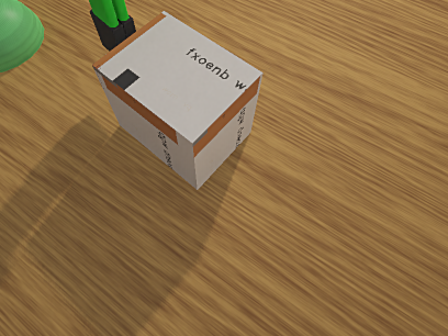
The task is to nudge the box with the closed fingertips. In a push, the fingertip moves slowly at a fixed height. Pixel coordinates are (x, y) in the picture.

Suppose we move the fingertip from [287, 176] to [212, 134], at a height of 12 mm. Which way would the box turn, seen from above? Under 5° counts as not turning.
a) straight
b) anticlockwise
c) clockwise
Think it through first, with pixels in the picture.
In the picture, it goes mostly left.
The center of mass is at [181, 102]. Projected to the push's height, it's at [183, 119].
The push's line passes through the center of mass.
Pushing left, through the center of mass, slides it with almost no turn.
Answer: a
